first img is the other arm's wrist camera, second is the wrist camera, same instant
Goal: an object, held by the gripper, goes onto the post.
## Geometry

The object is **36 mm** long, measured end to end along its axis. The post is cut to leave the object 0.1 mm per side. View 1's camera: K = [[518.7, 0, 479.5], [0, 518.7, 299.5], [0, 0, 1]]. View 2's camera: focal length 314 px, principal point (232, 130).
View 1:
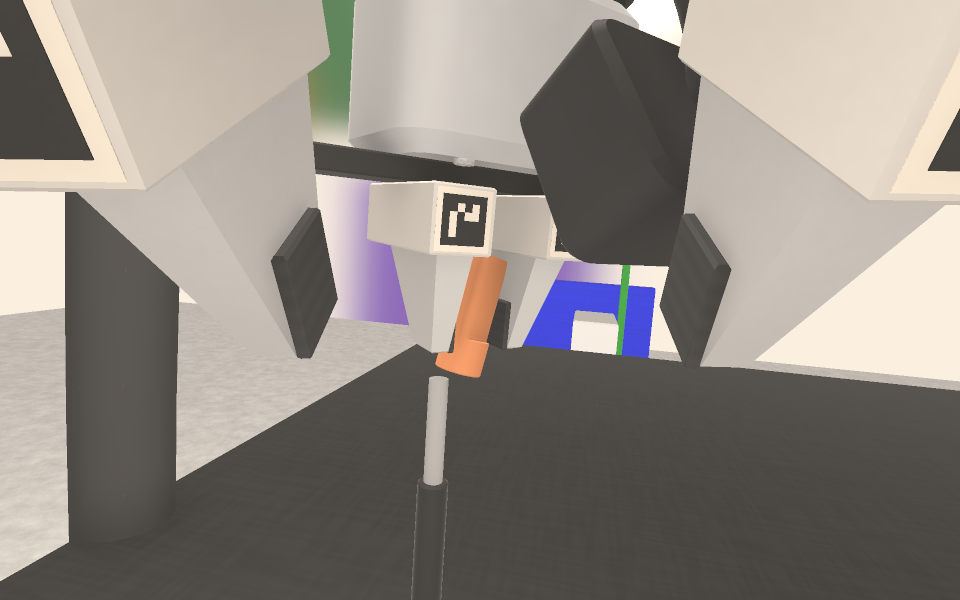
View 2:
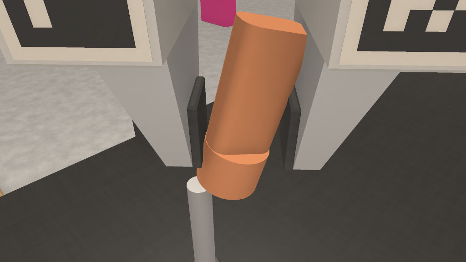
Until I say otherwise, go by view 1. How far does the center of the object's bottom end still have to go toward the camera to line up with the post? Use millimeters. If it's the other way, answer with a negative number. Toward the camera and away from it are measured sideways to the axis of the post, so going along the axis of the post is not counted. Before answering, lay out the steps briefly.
View 1: lower end at (457, 370), post at (438, 378)
View 2: lower end at (226, 177), post at (199, 184)
Let g be the gap along the axis, d the offset away from view 1's camera, and s the offset to the right in view 1
s ≈ 5.4 mm
In view 1 it looks 2.6 mm out along the axis: 0.96 g + 0.27 d = 2.6
In view 2 it looks 6.3 mm across the axis (right is positive): 0.63 d + 0.78 s = 6.3
Solving: g = 1.8 mm, d = 3.3 mm
Answer: 3.3
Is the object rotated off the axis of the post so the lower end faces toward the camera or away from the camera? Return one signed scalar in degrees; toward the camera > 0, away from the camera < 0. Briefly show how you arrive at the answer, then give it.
If it were straight, the object would be seen about 75° from end-on
It's seen about 83° from end-on
Its tail end leans 83 - 75 = 8° away from the camera, so its lower end points toward the camera
Answer: 8
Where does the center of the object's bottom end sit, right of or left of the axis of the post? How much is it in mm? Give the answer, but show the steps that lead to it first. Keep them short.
Lower end at (457, 370), post at (438, 378)
Gap along the axis ≈ 1.8 mm
Pushed straight on, it lands at (457, 376)
Its miss has a component of 18.1 px right
Scale that way ≈ 3.39 px/mm
Offset = 18.1 / 3.39 = 5.3 mm
Answer: Right, 5.3 mm
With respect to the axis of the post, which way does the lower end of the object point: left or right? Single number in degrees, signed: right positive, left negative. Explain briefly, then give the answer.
Lower end at (457, 370)
30 mm back along its center line: (484, 274)
If it were straight, that would be at (463, 270)
The difference has a component of 21.8 px right
At about 3.38 px/mm, that's 21.8 / 3.38 = 6.4 mm
Its tail end leans asin(6.4 / 30) = 12° that way, so its lower end points left
Answer: -12
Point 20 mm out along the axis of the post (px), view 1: (442, 311)
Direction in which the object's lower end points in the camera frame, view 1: [-0.27, 0.96, -0.01]
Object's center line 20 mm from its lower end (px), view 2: (250, 102)
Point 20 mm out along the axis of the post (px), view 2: (193, 108)
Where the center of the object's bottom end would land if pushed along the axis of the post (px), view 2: (226, 183)
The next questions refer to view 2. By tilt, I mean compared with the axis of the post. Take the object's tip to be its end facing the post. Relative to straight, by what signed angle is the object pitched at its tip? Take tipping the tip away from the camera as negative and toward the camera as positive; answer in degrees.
-2°
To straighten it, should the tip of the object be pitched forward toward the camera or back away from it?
The tip should be pitched forward toward the camera.
